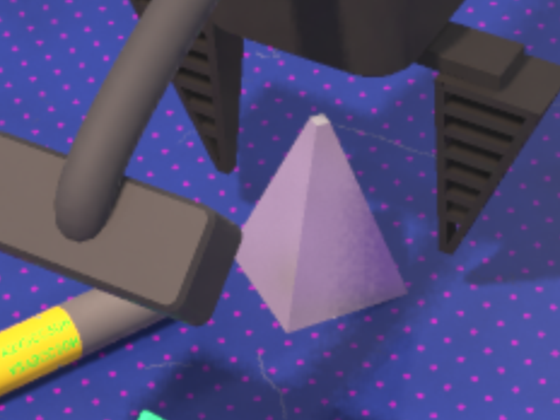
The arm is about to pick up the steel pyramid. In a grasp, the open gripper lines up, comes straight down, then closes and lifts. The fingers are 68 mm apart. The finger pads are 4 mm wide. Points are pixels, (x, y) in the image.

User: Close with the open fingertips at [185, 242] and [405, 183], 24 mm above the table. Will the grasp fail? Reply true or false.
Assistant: false
